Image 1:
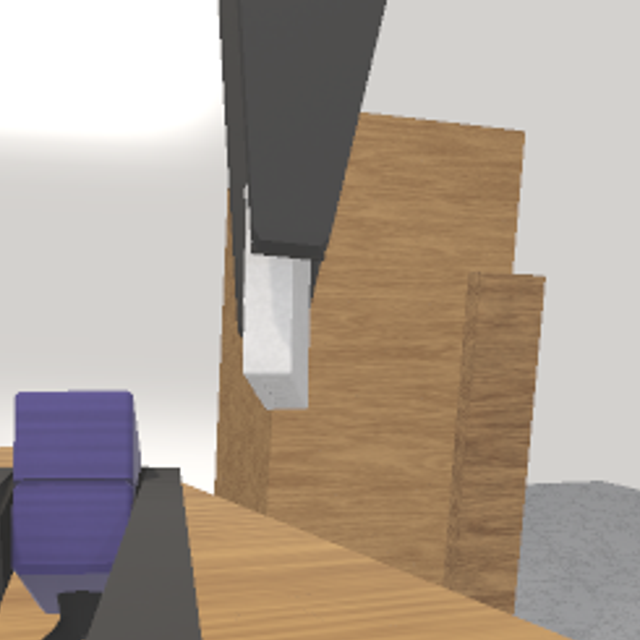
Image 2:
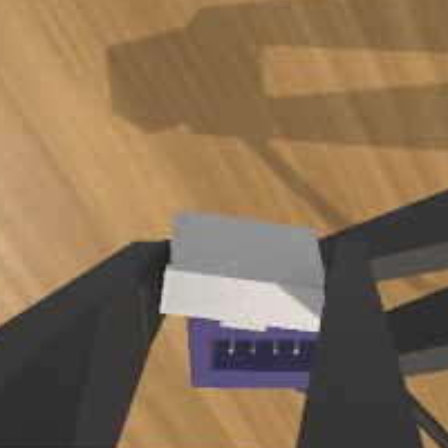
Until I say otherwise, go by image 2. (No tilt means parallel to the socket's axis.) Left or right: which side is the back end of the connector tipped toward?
Right

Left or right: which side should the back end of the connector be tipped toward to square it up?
Left

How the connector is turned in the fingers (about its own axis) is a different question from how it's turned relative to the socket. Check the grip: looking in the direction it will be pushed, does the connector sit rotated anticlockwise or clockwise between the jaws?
It sits rotated clockwise between the jaws.

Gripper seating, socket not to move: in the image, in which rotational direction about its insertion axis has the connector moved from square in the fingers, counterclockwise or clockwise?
Clockwise

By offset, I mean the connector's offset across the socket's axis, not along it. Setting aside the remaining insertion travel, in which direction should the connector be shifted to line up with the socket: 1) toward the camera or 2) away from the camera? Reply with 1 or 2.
2

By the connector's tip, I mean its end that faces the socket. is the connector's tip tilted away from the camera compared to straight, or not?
yes

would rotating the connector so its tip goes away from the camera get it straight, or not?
no

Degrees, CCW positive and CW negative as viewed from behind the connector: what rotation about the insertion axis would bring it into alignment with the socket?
11°

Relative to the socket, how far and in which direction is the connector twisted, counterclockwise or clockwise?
It's twisted 11° clockwise.

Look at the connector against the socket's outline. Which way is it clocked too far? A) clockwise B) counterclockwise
A

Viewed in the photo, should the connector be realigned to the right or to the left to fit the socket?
Right

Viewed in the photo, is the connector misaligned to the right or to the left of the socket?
Left
